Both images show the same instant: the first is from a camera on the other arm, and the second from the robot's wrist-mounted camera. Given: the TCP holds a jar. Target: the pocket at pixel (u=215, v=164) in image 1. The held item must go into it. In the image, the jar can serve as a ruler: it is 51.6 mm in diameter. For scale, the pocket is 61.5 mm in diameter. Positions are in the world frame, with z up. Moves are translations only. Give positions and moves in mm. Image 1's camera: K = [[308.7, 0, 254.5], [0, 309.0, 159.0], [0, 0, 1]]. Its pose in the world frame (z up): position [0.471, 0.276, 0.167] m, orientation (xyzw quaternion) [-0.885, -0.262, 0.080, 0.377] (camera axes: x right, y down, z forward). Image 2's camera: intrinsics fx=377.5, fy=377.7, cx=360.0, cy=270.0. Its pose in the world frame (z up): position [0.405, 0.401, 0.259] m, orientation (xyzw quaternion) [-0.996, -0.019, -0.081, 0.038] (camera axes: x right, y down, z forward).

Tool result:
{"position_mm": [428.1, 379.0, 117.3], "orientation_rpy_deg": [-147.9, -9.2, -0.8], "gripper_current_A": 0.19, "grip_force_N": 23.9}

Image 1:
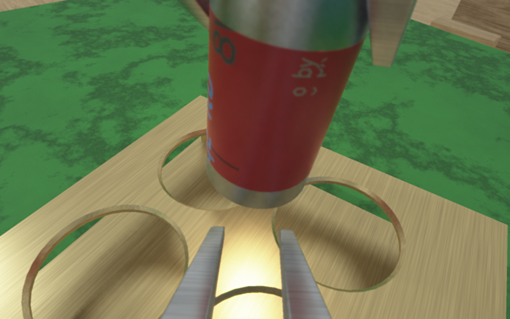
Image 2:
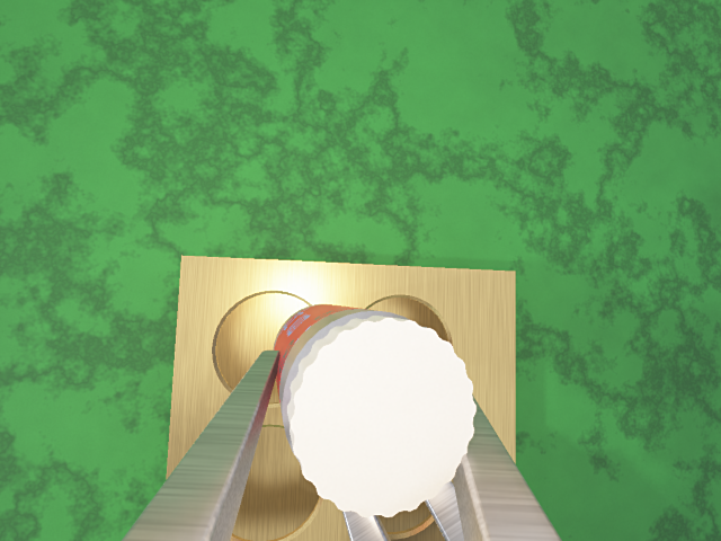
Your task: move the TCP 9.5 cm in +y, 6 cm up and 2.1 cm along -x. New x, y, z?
[407.1, 474.0, 177.3]
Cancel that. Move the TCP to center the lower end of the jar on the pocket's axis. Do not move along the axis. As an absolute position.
[401.7, 378.9, 117.3]
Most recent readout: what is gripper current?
0.19 A
